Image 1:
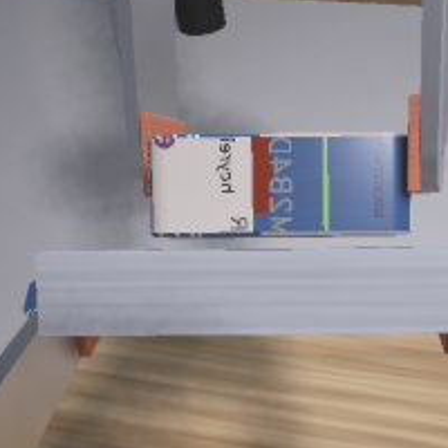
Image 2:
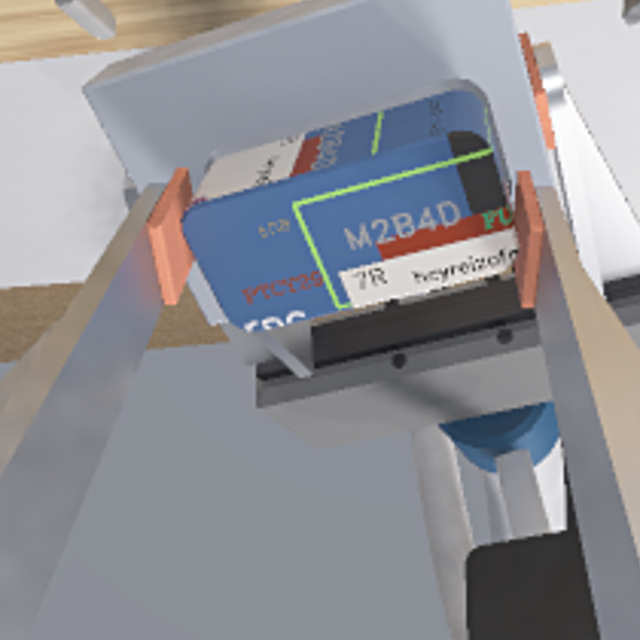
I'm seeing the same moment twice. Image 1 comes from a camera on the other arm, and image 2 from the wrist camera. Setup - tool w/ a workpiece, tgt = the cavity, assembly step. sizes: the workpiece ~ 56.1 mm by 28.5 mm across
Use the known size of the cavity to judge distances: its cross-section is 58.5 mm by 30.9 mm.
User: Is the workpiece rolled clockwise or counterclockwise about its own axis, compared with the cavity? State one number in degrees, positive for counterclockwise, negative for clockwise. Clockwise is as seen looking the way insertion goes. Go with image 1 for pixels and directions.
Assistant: 0

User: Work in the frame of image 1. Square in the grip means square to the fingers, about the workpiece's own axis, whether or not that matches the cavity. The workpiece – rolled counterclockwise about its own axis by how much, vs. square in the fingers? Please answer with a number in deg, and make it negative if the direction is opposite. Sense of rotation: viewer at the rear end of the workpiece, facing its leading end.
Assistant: +18
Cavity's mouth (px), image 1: (282, 248)
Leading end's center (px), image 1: (283, 236)
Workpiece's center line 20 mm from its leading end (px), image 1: (282, 148)
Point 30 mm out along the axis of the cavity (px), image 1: (280, 116)
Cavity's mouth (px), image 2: (359, 181)
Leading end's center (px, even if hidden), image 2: (359, 187)
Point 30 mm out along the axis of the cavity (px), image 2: (343, 262)
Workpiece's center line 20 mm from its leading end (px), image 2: (349, 239)
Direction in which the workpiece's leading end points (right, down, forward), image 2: [0.04, -0.48, 0.88]
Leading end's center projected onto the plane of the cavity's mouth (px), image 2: (360, 181)
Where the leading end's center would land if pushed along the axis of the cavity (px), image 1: (283, 248)
